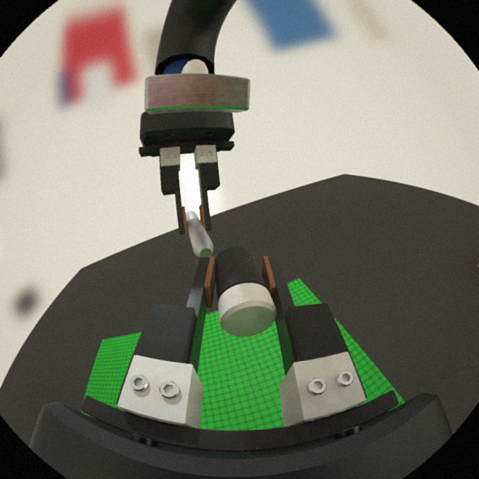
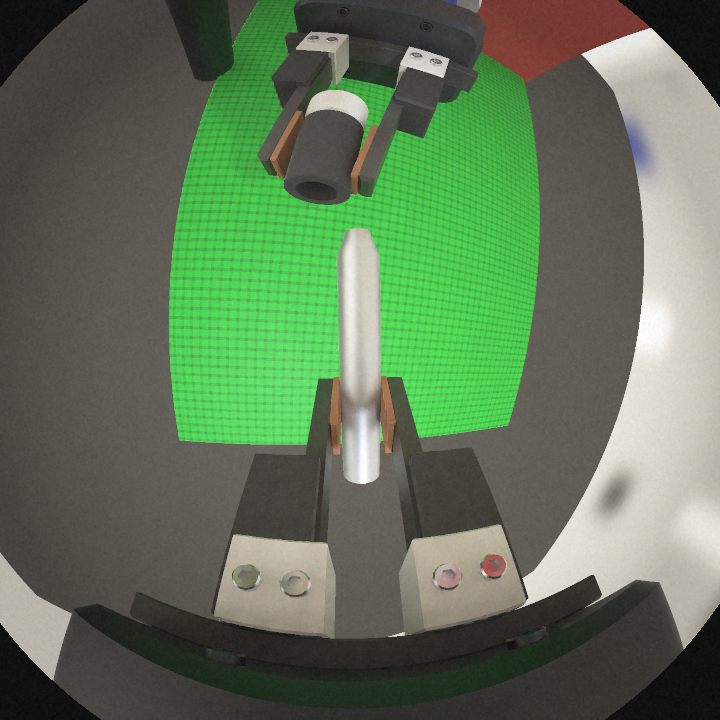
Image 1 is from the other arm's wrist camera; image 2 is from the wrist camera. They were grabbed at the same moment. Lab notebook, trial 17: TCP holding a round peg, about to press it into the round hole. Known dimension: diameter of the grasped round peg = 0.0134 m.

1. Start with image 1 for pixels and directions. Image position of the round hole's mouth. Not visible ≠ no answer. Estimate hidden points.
[234, 263]
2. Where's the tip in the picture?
[205, 253]
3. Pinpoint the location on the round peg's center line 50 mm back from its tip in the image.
[195, 227]
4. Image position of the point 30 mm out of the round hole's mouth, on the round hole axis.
[228, 239]
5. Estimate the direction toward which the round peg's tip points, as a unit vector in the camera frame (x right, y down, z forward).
[0.33, 0.36, -0.87]
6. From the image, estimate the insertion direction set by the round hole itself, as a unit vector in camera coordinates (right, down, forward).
[0.14, 0.44, -0.89]
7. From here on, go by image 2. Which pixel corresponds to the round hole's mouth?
[316, 191]
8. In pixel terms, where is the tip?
[357, 231]
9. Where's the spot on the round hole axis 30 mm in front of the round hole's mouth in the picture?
[298, 277]
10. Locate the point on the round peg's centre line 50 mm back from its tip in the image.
[360, 387]
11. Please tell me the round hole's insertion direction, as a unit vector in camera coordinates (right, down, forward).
[0.17, -0.98, -0.12]
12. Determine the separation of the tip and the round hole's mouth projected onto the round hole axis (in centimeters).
1.2 cm
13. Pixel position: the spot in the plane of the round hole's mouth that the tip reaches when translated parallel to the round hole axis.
[363, 197]
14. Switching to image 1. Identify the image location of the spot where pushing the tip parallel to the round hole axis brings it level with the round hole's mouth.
[206, 265]
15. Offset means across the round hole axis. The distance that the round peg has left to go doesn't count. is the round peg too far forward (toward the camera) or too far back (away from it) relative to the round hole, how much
too far forward, 1 mm
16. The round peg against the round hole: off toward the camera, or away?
toward the camera
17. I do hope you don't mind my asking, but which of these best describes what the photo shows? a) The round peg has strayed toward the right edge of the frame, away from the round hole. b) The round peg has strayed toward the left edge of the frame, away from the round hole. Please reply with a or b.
b
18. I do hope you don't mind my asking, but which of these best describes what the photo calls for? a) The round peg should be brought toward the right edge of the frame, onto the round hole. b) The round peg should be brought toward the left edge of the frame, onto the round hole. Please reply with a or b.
a
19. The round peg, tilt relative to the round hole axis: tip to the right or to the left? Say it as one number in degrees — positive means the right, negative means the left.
+11
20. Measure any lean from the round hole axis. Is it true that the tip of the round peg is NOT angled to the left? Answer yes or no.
yes
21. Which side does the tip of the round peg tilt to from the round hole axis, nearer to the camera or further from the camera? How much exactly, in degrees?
nearer, 3°
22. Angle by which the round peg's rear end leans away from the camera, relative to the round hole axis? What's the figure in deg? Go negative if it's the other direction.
+3
